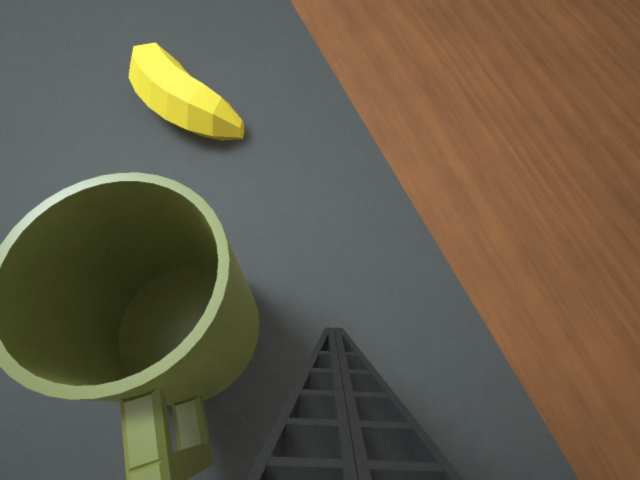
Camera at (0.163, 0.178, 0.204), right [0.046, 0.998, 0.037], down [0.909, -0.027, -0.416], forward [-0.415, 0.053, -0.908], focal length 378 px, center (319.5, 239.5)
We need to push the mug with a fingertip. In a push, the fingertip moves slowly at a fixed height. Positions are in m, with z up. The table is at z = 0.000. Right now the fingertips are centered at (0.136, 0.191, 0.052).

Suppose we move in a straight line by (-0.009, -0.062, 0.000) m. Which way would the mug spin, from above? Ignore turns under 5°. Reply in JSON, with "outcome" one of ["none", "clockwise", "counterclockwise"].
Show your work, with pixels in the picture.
The push goes from (333, 334) to (177, 318).
In the picture, it goes mostly left.
The center of mass is at (165, 324). Projected to the push's height, it's at (154, 317).
The push's line passes through the center of mass.
Pushing left, through the center of mass, slides it with almost no turn.
Answer: {"outcome": "none"}

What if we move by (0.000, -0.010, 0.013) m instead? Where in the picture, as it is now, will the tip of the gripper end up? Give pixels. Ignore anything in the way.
(308, 329)

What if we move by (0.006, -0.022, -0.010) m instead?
(278, 357)

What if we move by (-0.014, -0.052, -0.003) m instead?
(205, 306)

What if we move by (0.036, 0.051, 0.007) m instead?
(486, 430)
